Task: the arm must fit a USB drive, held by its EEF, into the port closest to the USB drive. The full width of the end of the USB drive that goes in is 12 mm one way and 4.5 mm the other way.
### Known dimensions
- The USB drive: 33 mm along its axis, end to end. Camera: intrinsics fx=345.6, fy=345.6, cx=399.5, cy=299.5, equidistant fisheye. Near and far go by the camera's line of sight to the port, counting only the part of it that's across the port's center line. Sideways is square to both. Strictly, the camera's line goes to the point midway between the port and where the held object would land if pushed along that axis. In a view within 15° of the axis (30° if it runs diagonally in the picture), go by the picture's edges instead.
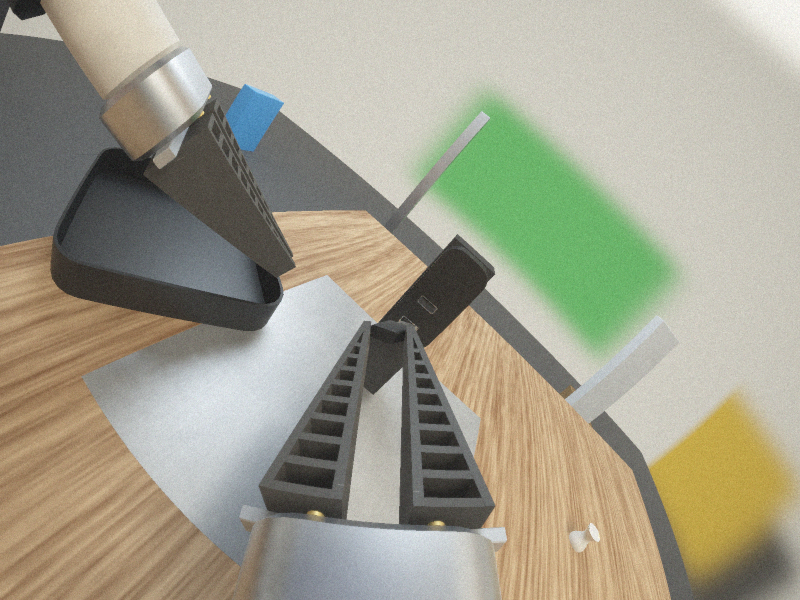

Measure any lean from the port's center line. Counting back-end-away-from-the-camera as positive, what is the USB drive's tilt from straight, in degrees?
-4 degrees

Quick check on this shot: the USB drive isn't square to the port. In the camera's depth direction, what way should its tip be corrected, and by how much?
Toward the camera, 4°

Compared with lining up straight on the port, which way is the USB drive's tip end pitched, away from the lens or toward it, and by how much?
Away from the lens, 4°

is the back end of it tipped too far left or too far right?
left

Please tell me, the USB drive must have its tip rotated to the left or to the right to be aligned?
To the left.

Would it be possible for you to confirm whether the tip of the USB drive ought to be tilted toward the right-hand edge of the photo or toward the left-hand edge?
It ought to be tilted toward the left-hand edge.

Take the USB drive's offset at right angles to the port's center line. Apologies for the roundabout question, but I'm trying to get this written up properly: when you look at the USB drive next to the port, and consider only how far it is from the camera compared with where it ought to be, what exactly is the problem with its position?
It's too close to the camera

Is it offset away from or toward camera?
Toward

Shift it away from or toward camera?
Away

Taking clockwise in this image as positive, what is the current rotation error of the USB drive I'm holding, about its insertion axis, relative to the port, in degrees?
-32°

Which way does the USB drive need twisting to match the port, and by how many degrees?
Clockwise, 32°

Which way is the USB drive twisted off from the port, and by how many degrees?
Counterclockwise, 32°
